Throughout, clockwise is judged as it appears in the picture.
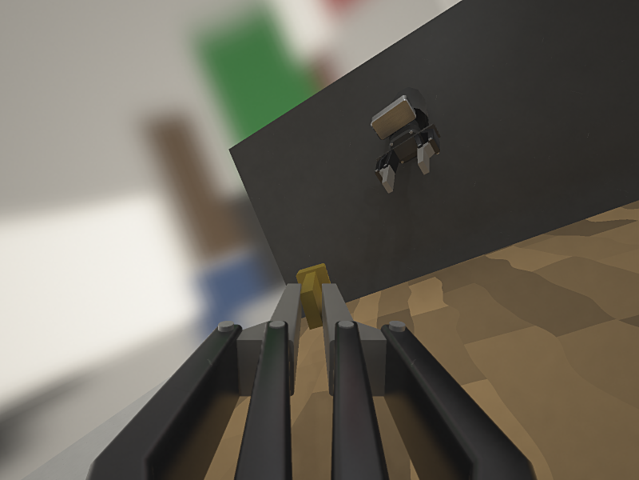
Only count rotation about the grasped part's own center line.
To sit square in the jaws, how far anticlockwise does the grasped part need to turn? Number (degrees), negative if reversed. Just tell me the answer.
-17
